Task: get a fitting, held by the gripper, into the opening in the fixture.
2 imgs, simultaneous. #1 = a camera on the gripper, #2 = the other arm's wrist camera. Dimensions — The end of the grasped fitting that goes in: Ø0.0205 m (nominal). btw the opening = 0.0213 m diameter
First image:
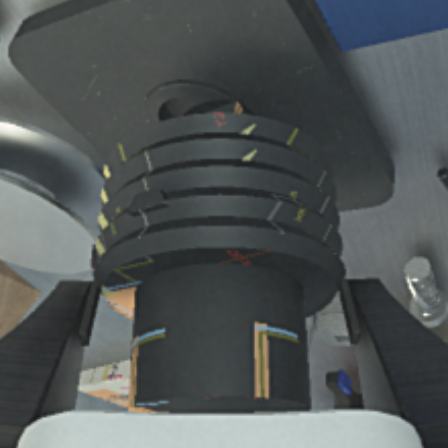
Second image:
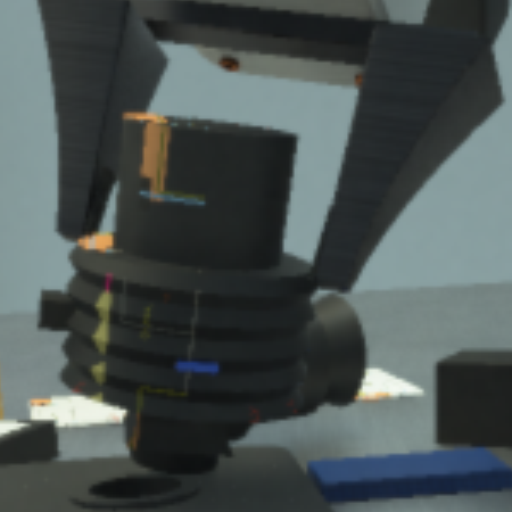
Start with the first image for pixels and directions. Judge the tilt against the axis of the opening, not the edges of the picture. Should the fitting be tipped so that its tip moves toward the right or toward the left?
Its tip should move toward the right.
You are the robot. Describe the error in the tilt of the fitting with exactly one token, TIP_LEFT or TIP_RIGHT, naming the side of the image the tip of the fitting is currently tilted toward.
TIP_LEFT
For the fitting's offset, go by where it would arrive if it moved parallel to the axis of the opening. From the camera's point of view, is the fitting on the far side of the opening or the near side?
The near side
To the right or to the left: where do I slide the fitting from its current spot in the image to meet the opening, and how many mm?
To the left, 5.8 mm
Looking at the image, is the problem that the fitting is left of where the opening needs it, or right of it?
It's right of it.
